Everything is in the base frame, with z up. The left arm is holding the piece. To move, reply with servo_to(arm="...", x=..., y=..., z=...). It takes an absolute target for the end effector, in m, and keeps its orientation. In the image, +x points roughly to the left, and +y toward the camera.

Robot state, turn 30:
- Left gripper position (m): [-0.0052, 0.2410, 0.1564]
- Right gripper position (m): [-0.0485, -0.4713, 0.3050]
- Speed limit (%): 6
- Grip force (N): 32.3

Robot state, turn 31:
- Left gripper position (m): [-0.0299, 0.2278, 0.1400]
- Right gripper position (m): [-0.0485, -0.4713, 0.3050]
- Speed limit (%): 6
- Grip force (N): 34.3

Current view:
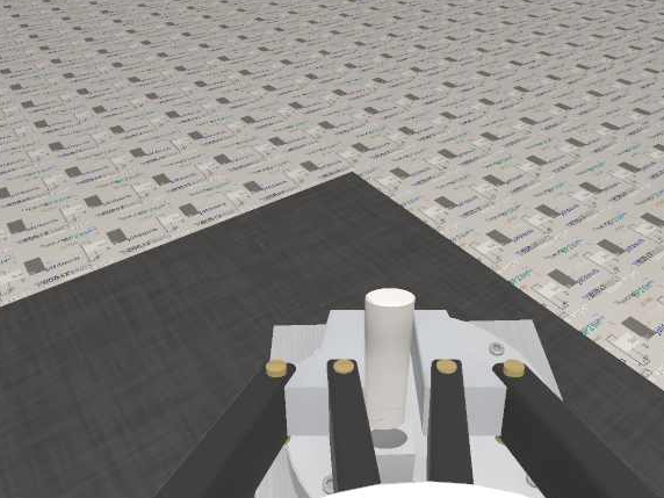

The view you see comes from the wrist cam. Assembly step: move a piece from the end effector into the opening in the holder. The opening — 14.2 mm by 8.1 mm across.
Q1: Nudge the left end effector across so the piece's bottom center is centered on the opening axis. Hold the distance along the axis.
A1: servo_to(arm="left", x=-0.0316, y=0.2237, z=0.1400)
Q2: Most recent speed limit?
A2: 6%
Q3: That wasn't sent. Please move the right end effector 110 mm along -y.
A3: servo_to(arm="right", x=-0.0485, y=-0.5813, z=0.3050)
